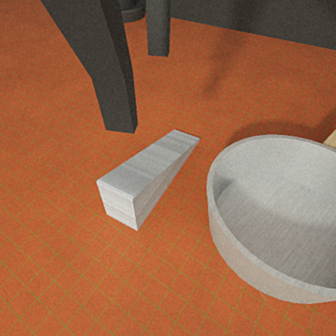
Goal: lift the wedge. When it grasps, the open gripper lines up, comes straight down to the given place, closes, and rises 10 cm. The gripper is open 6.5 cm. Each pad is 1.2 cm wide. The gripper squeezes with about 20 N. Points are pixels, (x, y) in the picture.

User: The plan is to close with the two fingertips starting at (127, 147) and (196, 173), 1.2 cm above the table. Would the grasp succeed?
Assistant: Yes.
